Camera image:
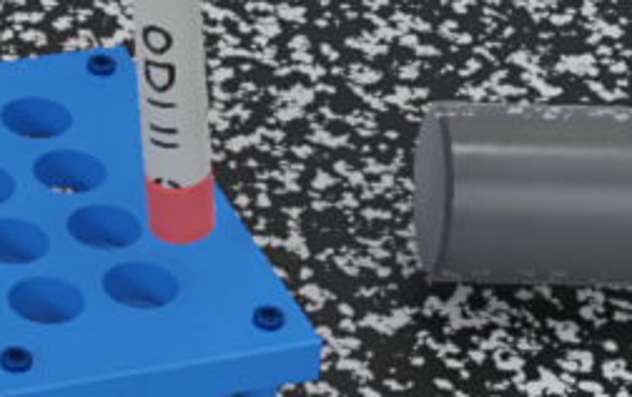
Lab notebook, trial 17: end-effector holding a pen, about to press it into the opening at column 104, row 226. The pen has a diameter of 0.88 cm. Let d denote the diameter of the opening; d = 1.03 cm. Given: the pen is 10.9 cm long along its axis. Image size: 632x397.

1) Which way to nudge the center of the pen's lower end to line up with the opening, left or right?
Left

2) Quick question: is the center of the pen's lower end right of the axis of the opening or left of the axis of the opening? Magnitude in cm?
1.03 cm right

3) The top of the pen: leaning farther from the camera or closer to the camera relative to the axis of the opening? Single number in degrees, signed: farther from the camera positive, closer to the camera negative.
-8

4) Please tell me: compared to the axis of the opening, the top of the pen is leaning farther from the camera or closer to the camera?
Closer

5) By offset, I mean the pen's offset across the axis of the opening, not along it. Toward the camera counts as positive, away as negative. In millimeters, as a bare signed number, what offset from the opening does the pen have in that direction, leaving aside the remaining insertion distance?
8.5

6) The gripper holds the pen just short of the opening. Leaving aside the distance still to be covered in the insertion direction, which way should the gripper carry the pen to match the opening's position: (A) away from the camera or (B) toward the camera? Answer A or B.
A

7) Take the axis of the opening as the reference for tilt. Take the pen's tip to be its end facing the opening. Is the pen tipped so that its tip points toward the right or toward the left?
Its tip points toward the right.

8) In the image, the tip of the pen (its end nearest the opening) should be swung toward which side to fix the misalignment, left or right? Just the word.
left
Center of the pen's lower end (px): (181, 226)
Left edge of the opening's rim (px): (66, 222)
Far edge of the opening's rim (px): (107, 205)
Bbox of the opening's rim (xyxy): [66, 204, 142, 249]
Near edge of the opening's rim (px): (101, 249)
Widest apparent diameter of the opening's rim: 76 px
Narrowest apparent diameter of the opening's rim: 44 px
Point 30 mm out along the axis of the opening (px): (124, 40)
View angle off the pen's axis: 47°
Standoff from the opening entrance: 0.76 cm
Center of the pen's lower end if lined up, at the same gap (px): (109, 180)
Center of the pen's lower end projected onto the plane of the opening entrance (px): (176, 273)
